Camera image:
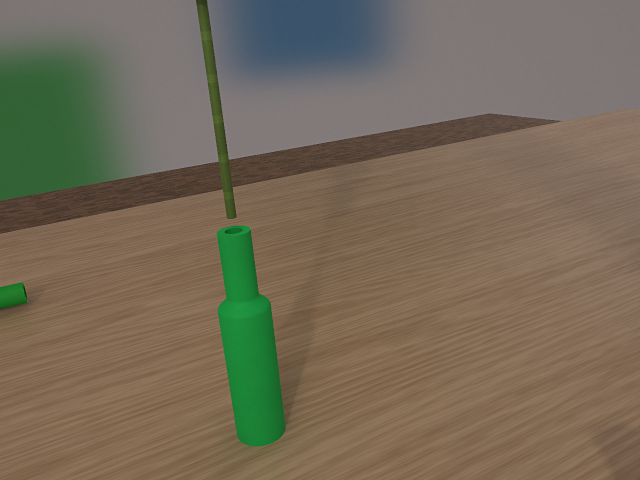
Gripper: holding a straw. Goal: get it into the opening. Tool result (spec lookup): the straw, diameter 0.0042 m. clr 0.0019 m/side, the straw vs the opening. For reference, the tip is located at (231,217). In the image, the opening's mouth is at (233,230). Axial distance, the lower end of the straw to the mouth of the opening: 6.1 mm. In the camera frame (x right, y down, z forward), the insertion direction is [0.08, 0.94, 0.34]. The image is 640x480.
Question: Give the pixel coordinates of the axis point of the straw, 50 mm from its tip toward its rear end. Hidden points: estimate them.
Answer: (215,99)
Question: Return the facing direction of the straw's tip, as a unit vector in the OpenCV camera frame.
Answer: [0.08, 0.94, 0.34]
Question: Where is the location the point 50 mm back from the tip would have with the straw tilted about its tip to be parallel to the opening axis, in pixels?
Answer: (215,99)
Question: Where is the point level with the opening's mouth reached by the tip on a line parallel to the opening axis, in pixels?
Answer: (233,230)
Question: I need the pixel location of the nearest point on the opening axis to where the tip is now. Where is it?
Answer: (231,217)
